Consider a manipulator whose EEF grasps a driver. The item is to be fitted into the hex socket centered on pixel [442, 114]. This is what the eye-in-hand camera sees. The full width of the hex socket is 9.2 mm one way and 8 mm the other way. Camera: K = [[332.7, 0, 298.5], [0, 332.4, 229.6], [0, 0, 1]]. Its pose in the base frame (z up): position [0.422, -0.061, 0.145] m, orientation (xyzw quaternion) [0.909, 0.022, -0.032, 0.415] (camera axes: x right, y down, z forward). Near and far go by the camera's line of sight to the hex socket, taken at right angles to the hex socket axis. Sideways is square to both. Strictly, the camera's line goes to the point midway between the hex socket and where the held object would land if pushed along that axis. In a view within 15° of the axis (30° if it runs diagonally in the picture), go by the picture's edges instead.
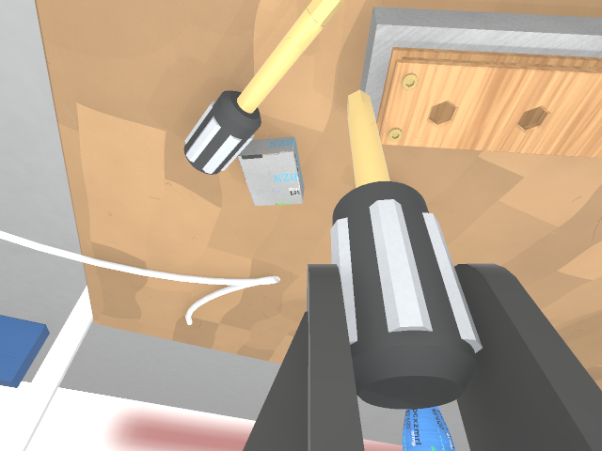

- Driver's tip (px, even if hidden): (358, 101)
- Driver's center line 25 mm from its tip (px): (364, 139)
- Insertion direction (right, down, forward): [0.08, -0.75, 0.65]
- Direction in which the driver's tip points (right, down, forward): [0.04, -0.72, 0.69]
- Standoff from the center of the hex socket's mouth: 2 mm
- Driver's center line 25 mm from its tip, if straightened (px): (361, 142)
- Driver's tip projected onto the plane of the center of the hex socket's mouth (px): (357, 98)
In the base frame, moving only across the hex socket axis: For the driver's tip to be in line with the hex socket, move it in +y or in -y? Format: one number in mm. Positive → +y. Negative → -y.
-4
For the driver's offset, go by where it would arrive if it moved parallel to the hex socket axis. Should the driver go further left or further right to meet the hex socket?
right
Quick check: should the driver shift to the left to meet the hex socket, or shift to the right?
It should shift to the right.
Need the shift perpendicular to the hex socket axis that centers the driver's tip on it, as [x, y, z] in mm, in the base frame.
[30.9, -4.4, 0.0]
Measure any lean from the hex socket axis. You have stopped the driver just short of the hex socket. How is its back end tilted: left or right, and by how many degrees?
Right, 3°
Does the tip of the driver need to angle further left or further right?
Further right
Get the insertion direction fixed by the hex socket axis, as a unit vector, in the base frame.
[0.00, 0.00, -1.00]
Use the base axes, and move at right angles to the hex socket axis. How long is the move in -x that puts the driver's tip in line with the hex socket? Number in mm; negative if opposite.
-31
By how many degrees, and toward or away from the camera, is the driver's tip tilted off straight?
2 degrees, away from the camera.
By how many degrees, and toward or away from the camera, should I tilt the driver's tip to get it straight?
2 degrees, toward the camera.
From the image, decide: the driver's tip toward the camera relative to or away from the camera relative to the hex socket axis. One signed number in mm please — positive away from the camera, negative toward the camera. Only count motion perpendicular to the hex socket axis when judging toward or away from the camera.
-17
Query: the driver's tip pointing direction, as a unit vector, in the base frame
[-0.03, -0.05, -1.00]
